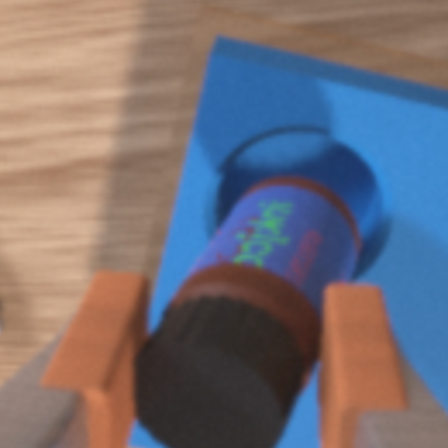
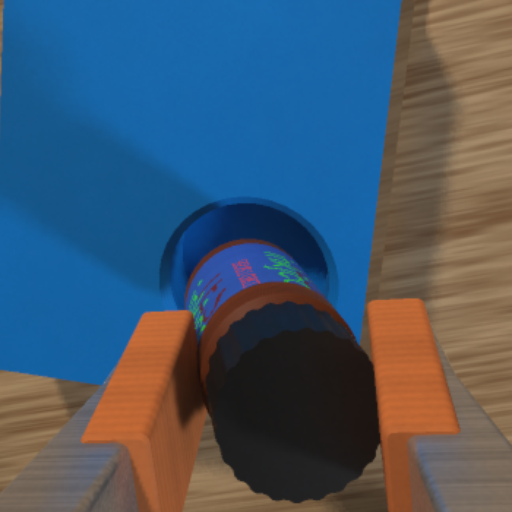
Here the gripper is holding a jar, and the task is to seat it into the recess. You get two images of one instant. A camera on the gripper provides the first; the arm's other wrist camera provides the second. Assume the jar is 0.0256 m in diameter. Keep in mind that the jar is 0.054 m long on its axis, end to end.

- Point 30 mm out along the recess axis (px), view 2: (230, 350)
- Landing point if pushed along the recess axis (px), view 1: (297, 216)
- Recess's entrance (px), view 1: (298, 216)
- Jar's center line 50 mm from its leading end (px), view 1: (210, 393)
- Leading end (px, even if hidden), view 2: (245, 297)
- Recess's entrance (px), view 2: (247, 284)
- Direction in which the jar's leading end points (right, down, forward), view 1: [0.38, -0.30, 0.87]
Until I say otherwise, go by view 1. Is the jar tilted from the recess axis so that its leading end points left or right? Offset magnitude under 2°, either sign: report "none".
Right
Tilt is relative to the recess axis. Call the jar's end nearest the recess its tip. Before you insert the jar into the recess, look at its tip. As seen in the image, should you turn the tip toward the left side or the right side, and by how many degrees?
The left side, 15 degrees
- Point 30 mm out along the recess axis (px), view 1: (301, 288)
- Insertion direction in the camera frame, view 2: [0.13, -0.15, 0.98]
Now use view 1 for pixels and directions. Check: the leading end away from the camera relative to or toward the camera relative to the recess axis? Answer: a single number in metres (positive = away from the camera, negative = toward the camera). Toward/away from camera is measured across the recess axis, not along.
-0.0001
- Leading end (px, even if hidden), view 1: (297, 231)
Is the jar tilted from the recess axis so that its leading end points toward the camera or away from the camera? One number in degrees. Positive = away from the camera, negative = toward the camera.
-4
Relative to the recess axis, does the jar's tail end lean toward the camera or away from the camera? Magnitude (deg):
Away, 4°
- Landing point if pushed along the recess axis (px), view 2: (248, 284)
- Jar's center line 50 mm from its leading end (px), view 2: (296, 403)
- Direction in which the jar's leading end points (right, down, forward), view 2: [-0.11, -0.04, 0.99]
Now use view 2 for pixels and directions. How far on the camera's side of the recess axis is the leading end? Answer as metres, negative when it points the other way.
0.0001
